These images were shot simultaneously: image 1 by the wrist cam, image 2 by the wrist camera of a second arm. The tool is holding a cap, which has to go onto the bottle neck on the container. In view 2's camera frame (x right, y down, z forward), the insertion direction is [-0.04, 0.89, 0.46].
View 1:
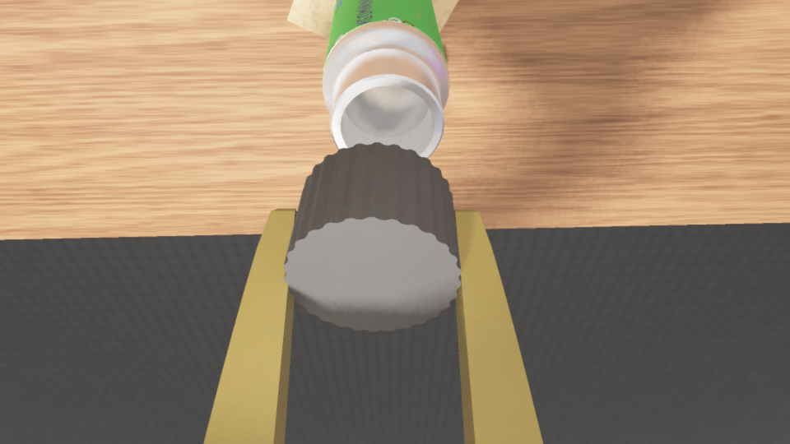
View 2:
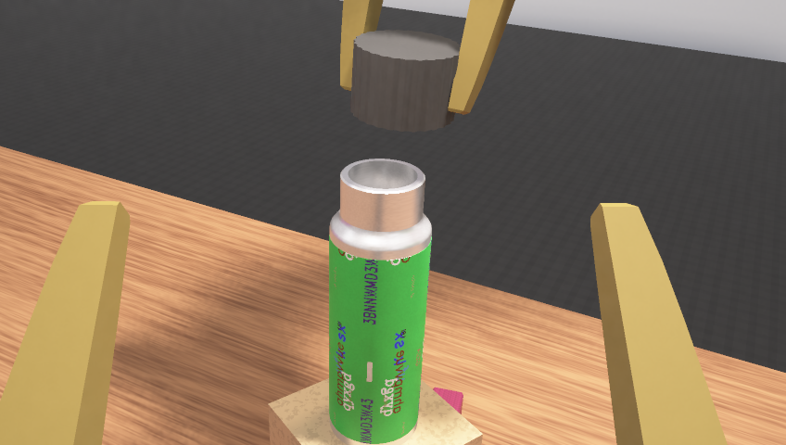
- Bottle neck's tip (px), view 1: [387, 128]
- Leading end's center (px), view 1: [377, 205]
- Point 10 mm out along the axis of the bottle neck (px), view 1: [388, 152]
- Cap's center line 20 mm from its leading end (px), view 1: [373, 270]
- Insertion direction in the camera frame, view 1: [-0.03, -0.70, 0.72]
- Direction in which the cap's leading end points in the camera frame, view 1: [0.02, -0.69, 0.73]
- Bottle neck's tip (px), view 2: [382, 174]
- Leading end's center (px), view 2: [402, 111]
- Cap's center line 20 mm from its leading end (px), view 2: [407, 53]
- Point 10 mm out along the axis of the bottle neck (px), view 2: [383, 146]
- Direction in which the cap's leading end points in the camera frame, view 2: [-0.07, 0.87, 0.49]
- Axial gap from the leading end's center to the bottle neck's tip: 20.6 mm
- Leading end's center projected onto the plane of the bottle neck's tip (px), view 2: [399, 168]
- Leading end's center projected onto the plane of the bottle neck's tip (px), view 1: [377, 153]
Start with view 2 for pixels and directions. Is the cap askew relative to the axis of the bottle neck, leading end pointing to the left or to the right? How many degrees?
Left, 2°
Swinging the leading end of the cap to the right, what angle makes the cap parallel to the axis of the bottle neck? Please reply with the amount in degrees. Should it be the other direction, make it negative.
+2
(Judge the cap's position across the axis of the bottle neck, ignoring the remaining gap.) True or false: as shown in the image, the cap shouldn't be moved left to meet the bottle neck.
False
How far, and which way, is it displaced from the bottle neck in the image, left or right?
5.7 mm right
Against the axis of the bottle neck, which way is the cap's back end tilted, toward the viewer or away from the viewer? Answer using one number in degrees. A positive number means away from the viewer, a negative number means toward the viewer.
-2
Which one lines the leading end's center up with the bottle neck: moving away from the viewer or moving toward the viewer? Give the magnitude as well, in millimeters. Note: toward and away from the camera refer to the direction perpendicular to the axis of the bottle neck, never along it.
Toward, 5.5 mm
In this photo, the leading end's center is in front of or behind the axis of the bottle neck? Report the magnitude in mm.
Behind, 5.5 mm
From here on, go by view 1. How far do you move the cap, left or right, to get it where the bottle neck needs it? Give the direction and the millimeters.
2.7 mm right
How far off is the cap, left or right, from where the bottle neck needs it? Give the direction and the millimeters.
2.7 mm left
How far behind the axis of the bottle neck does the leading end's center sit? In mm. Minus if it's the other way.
+7.5
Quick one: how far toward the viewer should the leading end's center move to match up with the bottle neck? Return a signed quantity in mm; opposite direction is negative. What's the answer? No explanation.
+7.5
